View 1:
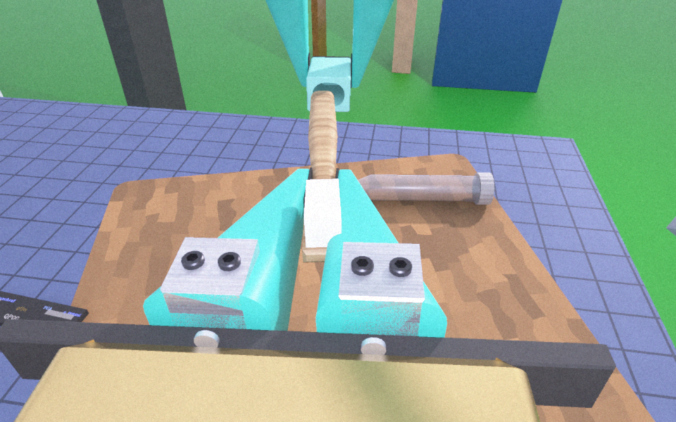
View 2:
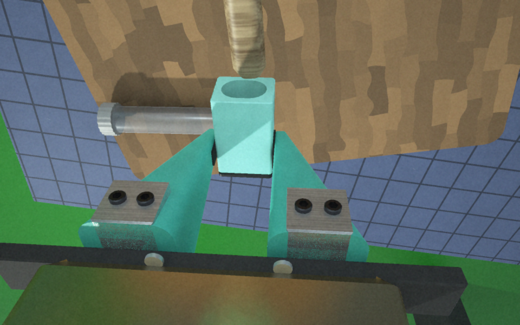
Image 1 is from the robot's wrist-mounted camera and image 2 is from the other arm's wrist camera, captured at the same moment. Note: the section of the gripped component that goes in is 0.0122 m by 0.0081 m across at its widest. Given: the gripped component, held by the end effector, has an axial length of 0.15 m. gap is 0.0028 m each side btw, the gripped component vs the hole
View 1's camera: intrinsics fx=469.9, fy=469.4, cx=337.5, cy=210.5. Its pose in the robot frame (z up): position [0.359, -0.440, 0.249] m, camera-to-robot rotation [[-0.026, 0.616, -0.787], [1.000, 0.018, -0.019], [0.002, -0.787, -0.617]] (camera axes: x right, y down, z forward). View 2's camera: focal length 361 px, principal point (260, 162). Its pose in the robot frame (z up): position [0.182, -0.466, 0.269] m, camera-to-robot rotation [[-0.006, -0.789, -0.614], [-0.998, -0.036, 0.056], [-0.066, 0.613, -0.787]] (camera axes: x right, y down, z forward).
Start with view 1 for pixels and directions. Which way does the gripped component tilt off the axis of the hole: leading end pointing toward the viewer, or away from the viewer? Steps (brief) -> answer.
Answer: If it were straight, the gripped component would be seen about 21° from end-on
It's seen about 15° from end-on
Its tail end leans 21 - 15 = 6° toward the viewer, so its leading end points away from the viewer
=> Away
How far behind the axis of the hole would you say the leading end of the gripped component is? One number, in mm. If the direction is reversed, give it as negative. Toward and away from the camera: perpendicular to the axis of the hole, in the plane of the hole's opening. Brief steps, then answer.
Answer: View 1: leading end at (322, 96), hole at (328, 94)
View 2: leading end at (250, 75), hole at (243, 88)
Let g be the gap along the axis, d the offset away from view 1's camera, and s the offset to the right in view 1
s ≈ -3.1 mm
In view 1 it looks 1.1 mm out along the axis: 0.35 g + 0.94 d + 0.02 s = 1.1
In view 2 it looks 4.9 mm out along the axis: 0.87 g + 0.48 d + 0.13 s = 4.9
Solving: g = 6.8 mm, d = -1.3 mm
=> -1.3
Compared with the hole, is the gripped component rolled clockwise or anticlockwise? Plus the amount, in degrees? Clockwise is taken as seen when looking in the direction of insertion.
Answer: 2 degrees anticlockwise
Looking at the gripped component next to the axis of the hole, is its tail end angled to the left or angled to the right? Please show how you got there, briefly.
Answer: Leading end at (322, 96)
50 mm back along its center line: (322, 127)
If it were straight, that would be at (316, 137)
The difference has a component of 5.0 px to the right
At about 2.27 px/mm, that's 5.0 / 2.27 = 2.2 mm
Its tail end leans asin(2.2 / 50) = 3° that way, so its leading end points to the left
=> Right
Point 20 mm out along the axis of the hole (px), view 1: (326, 109)
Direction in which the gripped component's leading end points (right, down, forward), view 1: [-0.03, -0.49, 0.87]
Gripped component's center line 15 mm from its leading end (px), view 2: (246, 37)
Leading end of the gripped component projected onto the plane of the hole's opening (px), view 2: (251, 91)
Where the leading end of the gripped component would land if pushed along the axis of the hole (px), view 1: (323, 91)
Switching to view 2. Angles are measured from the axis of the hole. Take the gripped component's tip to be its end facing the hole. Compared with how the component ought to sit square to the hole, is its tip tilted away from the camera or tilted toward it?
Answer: Away from the camera
